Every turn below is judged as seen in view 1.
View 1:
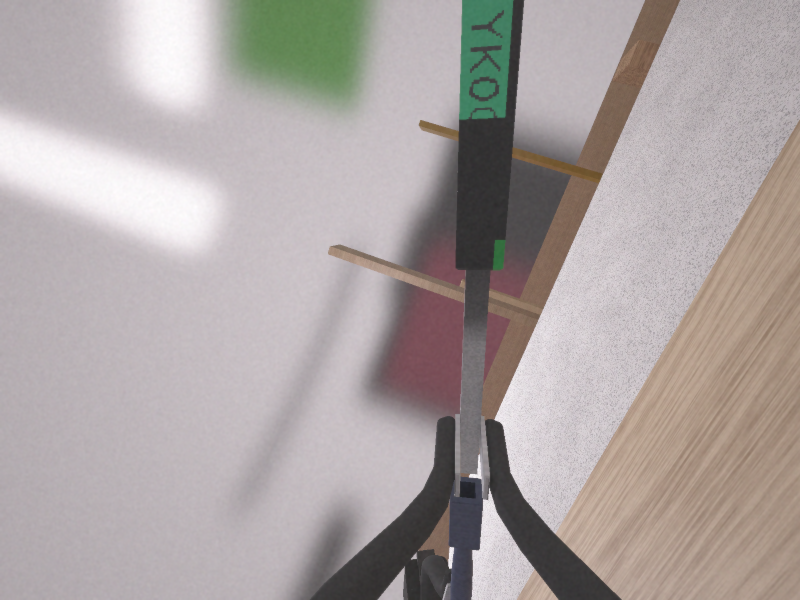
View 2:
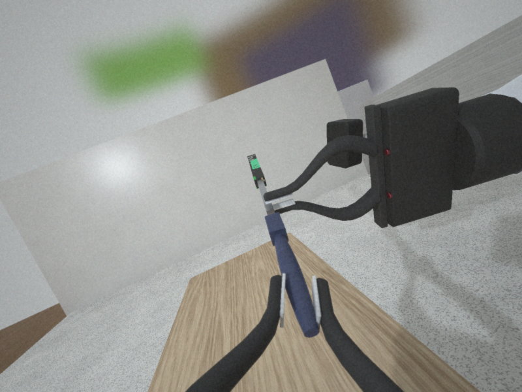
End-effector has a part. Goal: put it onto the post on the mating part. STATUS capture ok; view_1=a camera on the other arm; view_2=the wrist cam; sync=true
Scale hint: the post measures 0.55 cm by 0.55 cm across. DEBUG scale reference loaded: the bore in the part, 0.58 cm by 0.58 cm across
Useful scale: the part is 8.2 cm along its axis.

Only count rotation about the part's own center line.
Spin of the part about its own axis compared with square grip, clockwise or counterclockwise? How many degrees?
14° clockwise

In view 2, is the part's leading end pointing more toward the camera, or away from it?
away

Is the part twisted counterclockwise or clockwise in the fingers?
clockwise
